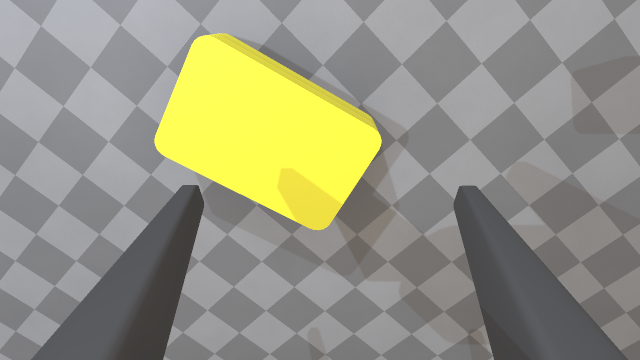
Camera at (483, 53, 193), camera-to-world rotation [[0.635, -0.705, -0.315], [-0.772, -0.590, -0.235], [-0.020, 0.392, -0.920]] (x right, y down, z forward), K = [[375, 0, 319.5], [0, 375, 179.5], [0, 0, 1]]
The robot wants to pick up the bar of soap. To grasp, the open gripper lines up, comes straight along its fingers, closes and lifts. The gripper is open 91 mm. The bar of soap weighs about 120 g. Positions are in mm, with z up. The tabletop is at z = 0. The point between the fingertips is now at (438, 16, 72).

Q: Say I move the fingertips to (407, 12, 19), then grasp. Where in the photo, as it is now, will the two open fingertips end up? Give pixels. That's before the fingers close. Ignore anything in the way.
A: (207, 197) and (383, 197)

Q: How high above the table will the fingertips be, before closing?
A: 19 mm

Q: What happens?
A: It slips out as the fingers close.

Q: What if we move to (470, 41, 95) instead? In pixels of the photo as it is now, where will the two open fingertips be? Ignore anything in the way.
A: (159, 96) and (512, 95)

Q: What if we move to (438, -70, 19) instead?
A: (366, 245) and (536, 246)
